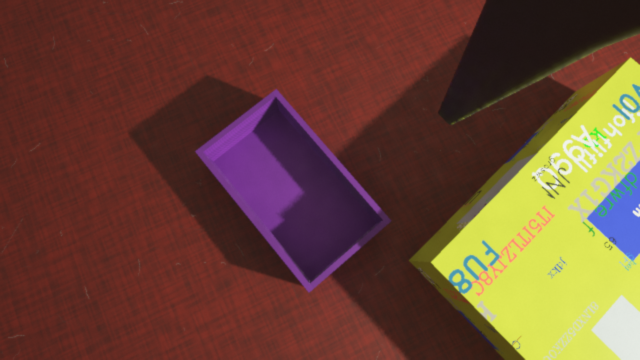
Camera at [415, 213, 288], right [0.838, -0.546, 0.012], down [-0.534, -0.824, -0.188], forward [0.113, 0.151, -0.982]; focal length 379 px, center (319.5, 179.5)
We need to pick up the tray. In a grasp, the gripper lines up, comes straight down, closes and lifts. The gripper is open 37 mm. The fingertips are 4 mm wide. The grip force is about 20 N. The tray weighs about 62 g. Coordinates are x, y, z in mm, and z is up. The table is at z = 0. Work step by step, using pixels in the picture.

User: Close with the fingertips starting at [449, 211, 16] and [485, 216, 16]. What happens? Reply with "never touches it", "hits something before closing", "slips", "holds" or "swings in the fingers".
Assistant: Open fingertips: [355, 229] and [392, 195]
Their height above the table: 16 mm
Way in: clear.
The fingers overlap it by 15 mm from their tips.
Width at the pads: 3 mm
Once gripped, the pads press on it head-on.
Weight: about 62 g
Center of mass: [293, 190], 61 mm horizontally from the middle of where it's gripped
The pads can hold that.
Answer: holds
